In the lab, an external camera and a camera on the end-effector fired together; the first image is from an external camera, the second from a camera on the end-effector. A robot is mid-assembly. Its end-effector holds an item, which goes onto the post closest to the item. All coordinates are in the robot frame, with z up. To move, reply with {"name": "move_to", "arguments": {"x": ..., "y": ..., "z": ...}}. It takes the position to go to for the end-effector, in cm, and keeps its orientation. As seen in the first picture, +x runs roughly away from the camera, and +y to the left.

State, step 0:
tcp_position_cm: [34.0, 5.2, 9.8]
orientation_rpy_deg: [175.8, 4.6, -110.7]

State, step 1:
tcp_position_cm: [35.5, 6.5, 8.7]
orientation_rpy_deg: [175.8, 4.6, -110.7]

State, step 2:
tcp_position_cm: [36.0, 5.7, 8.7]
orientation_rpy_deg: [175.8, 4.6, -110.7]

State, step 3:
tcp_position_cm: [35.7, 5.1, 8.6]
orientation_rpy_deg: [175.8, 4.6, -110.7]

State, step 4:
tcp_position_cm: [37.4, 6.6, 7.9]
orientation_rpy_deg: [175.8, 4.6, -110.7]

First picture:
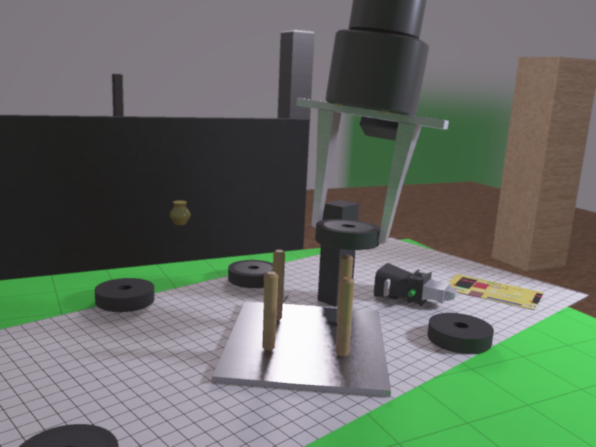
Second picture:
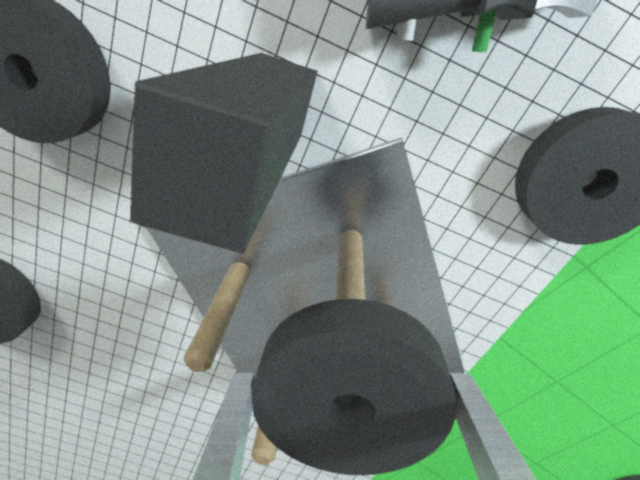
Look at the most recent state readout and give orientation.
[175.8, 4.6, -110.7]
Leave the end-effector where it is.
{"name": "move_to", "arguments": {"x": 37.4, "y": 6.6, "z": 7.9}}
